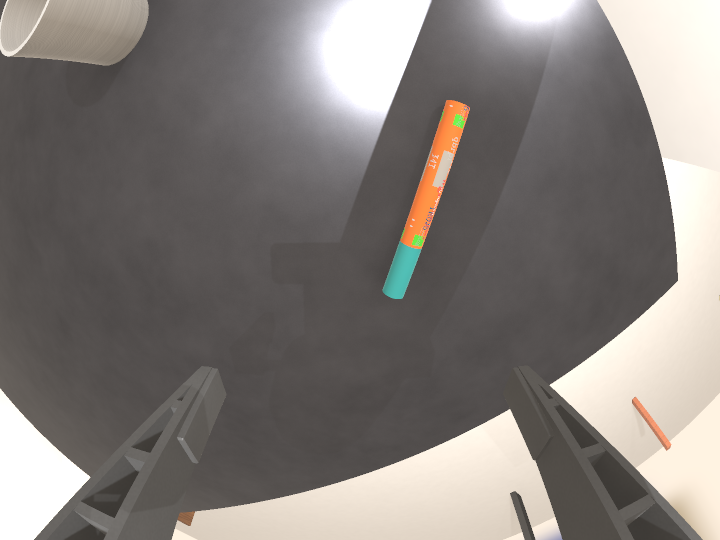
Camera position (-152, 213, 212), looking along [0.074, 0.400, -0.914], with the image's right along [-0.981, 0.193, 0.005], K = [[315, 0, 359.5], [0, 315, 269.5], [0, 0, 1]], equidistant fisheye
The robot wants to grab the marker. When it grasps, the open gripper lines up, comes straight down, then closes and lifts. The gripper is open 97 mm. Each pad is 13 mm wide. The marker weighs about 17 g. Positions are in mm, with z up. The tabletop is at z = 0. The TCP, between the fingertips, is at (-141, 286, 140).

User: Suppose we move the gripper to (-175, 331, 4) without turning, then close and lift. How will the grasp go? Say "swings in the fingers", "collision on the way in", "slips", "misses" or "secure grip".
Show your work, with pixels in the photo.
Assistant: Open fingertips: (353, 292) and (477, 291)
Their height above the table: 4 mm
Way in: clear.
The fingers overlap it by 12 mm from their tips.
Width at the pads: 16 mm
Once gripped, the pads press on it head-on.
Weight: about 17 g
Center of mass: (425, 203), 68 mm horizontally from the middle of where it's gripped
The pads can hold that.
Answer: secure grip
